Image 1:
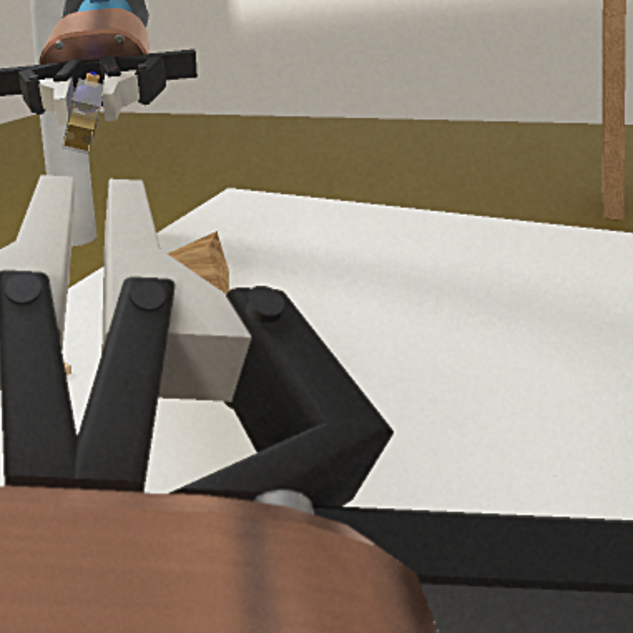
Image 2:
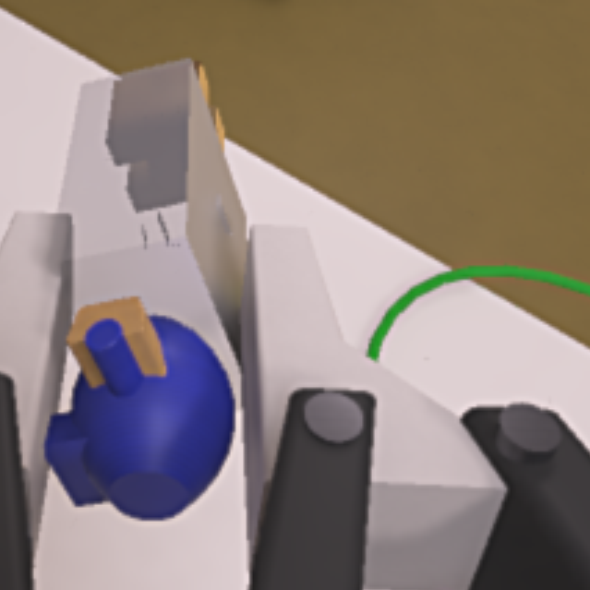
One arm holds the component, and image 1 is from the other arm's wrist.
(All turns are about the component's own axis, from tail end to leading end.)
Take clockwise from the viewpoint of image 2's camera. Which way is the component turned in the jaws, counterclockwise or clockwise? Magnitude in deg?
19.8° counterclockwise
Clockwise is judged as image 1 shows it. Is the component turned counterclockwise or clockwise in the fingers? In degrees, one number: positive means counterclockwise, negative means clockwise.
-19.8
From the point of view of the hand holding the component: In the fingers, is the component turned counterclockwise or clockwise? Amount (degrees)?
19.8° counterclockwise
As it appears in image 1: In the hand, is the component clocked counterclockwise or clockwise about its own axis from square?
Clockwise
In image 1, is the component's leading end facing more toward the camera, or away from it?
Toward
